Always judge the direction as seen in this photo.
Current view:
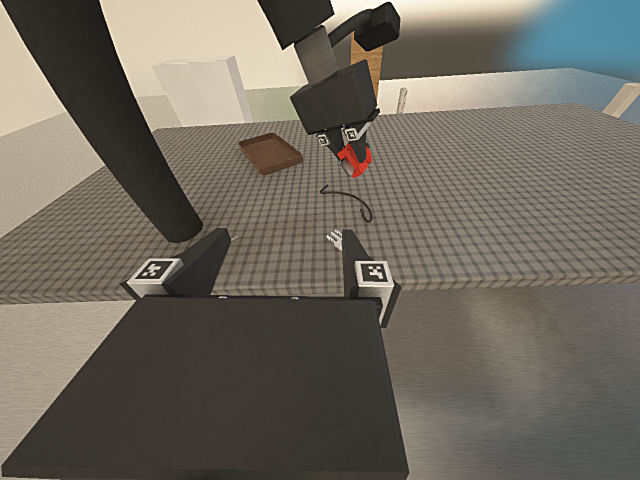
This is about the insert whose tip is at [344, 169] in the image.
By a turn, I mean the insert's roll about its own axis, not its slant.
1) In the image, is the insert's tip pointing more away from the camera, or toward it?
toward

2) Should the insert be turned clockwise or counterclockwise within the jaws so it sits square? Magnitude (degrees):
clockwise, 19°

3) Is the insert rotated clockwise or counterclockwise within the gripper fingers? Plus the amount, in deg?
counterclockwise, 19°
